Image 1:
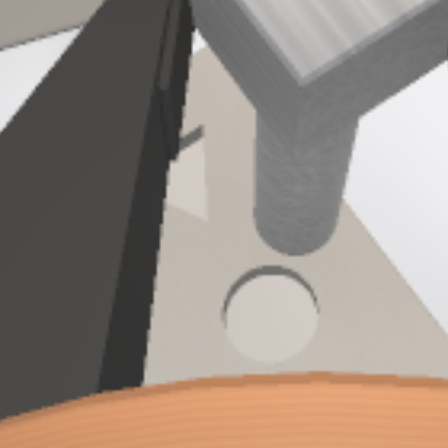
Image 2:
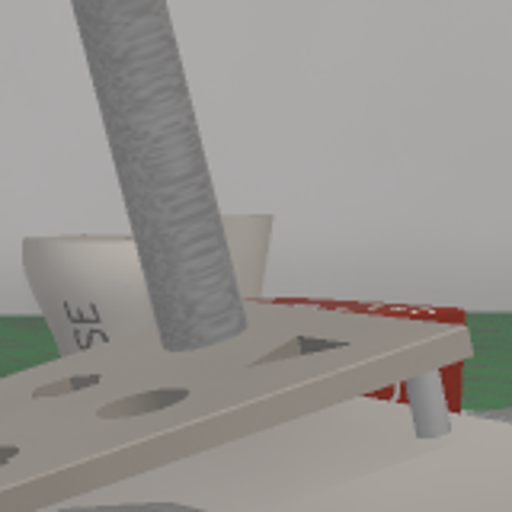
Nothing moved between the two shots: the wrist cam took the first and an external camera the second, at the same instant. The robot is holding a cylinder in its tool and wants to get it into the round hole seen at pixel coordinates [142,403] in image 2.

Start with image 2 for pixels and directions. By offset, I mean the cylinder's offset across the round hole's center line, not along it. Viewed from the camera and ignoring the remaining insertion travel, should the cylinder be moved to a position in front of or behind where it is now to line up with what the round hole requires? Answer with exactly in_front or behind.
behind

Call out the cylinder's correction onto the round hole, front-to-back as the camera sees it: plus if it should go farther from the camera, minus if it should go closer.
+6.0 mm

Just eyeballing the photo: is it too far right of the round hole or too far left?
It's too far right.

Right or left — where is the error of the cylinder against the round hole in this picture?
Right

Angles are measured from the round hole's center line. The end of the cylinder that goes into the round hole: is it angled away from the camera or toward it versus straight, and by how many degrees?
Away from the camera, 3°

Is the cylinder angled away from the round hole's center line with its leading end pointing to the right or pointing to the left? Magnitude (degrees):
Right, 1°
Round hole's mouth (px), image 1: (270, 312)
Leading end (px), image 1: (295, 213)
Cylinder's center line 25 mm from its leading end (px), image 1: (303, 149)
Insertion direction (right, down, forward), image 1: [0.00, 0.55, 0.84]
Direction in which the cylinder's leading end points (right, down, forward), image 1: [-0.06, 0.54, 0.84]
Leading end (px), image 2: (205, 335)
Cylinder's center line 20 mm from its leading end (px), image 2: (171, 204)
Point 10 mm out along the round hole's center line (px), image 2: (126, 339)
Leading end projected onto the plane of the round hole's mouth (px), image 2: (218, 394)
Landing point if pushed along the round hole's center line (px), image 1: (296, 233)

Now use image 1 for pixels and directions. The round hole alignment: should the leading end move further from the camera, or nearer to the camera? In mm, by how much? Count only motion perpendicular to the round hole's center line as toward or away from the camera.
Nearer, 11.4 mm

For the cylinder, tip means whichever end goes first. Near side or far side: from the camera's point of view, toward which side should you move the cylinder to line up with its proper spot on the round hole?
Near side
